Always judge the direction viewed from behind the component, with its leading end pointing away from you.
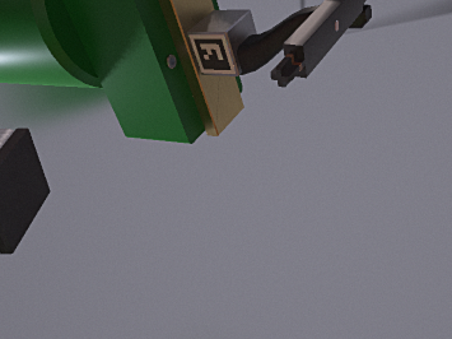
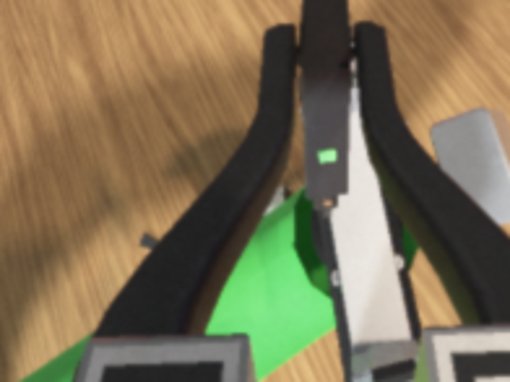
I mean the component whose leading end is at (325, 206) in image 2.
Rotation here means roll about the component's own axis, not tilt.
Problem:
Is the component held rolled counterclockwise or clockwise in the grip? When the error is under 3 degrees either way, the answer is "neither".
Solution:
counterclockwise
